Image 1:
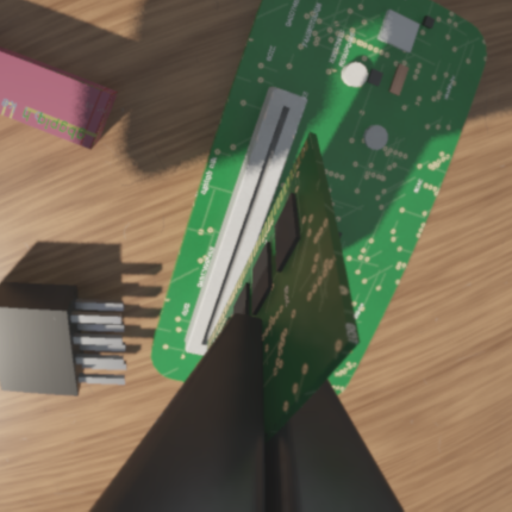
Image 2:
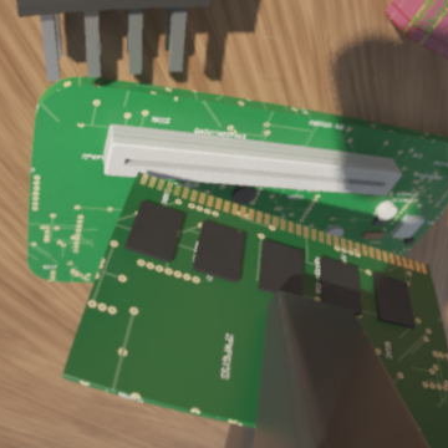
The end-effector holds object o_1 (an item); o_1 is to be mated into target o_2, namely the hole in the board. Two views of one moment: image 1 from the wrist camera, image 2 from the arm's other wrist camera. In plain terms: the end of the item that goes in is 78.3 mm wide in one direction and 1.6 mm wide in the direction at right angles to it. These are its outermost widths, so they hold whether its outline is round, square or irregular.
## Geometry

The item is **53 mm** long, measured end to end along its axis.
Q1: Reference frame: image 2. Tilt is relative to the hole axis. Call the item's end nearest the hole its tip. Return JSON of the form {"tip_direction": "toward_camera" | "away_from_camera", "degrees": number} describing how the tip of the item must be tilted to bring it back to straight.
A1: {"tip_direction": "toward_camera", "degrees": 15.6}

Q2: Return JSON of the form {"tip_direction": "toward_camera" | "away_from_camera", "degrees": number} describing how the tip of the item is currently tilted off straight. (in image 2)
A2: {"tip_direction": "away_from_camera", "degrees": 15.6}
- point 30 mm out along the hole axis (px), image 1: (259, 282)
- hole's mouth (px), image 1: (241, 235)
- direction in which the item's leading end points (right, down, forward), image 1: [0.00, -0.63, 0.77]
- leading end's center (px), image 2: (294, 224)
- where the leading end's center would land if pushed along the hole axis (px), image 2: (273, 174)
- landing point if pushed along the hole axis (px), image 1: (241, 235)
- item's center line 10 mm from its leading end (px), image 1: (250, 287)
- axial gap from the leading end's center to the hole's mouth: 17.1 mm
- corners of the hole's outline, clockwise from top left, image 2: (131, 159), (383, 182), (380, 186), (129, 165)

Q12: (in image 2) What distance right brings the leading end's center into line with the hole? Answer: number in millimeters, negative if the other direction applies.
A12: -0.1

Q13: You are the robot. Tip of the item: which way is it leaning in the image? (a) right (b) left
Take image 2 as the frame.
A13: a

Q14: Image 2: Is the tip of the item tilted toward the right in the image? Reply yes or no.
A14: yes

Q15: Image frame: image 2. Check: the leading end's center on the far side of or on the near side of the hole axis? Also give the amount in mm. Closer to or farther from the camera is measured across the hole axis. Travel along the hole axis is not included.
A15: 0.0 mm
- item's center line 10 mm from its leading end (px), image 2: (293, 254)
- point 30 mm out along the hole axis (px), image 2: (311, 268)
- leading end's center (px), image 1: (250, 259)
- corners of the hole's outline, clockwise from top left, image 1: (281, 110), (288, 112), (207, 342), (201, 341)
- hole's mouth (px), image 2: (273, 174)

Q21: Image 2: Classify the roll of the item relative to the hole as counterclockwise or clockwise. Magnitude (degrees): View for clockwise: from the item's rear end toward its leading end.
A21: counterclockwise, 1.0 degrees

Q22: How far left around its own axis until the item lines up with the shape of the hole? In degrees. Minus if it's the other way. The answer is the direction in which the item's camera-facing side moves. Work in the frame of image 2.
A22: -1.0
